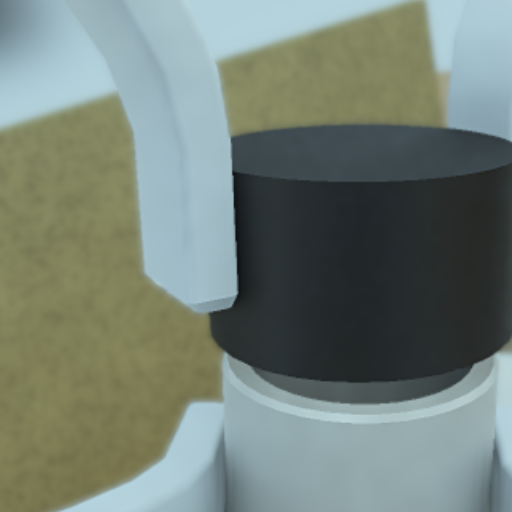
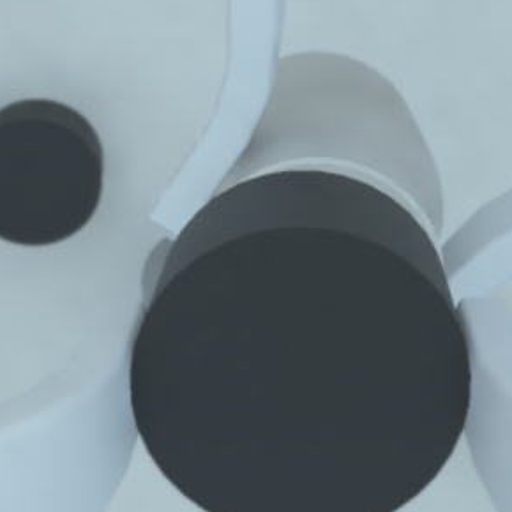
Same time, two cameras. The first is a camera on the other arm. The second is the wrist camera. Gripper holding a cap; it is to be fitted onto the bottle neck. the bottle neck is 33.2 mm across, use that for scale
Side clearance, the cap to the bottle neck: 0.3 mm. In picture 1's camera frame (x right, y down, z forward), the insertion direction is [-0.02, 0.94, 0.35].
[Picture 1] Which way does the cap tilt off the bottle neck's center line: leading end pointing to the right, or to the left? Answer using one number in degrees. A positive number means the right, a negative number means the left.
1
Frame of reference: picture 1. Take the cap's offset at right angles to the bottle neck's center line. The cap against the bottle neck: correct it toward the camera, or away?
toward the camera
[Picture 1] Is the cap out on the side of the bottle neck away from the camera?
Yes
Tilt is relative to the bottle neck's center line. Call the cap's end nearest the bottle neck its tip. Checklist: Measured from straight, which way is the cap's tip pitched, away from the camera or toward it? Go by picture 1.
The tip is pitched 3° toward the camera.
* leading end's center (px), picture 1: (362, 322)
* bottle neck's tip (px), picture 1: (361, 351)
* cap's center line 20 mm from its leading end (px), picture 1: (361, 160)
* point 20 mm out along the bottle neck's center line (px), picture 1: (364, 190)
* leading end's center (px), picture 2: (303, 308)
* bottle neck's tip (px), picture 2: (316, 283)
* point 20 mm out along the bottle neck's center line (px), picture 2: (317, 343)
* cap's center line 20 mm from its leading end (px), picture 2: (300, 382)
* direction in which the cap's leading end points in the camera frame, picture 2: [-0.01, -0.26, 0.96]
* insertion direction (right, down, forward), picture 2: [-0.02, -0.21, 0.98]
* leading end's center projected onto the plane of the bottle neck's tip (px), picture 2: (303, 302)
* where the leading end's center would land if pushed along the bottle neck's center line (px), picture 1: (362, 341)
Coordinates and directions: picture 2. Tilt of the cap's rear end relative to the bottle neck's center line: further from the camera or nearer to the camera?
further
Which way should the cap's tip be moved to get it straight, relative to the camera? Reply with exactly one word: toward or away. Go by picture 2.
away
